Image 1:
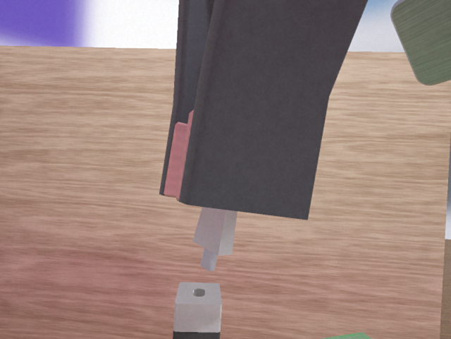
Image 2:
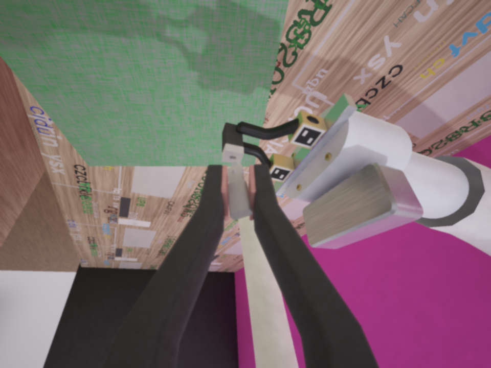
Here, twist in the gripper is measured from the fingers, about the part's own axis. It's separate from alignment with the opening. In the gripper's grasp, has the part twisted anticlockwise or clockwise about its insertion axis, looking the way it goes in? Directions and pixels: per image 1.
Anticlockwise
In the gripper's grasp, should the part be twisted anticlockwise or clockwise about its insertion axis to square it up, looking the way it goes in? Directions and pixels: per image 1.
Clockwise
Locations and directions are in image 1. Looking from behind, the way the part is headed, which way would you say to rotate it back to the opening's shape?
Clockwise.
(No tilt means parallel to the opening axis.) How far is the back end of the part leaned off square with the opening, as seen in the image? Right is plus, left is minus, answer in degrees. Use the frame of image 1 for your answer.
9°
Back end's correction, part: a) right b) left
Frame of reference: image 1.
b
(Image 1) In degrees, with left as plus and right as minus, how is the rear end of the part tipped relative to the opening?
-9°
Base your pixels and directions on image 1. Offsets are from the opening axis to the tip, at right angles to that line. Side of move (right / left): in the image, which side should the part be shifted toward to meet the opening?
Left
